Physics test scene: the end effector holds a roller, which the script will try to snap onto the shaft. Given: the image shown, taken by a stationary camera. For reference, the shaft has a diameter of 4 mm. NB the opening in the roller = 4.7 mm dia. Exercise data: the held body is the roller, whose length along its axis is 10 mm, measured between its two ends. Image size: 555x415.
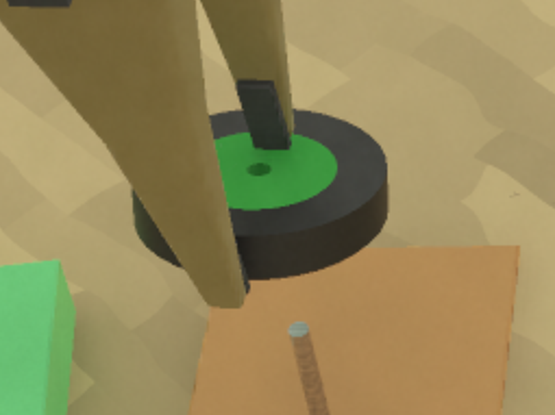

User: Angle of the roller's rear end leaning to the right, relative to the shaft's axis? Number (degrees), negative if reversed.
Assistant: +10

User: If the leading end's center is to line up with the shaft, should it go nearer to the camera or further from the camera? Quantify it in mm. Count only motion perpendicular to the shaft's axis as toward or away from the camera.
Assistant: 0.5 mm nearer

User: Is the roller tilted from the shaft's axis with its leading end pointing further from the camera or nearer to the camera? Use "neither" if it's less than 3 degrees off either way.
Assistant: nearer

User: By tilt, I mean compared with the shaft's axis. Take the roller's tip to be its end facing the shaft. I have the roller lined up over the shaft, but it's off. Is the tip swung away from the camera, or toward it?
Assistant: Toward the camera.
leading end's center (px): (261, 215)
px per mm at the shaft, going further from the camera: 3.8
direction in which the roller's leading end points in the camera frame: [0.02, 0.92, 0.40]
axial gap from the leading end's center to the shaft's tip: 32.3 mm
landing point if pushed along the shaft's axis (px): (290, 329)
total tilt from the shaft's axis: 17 degrees
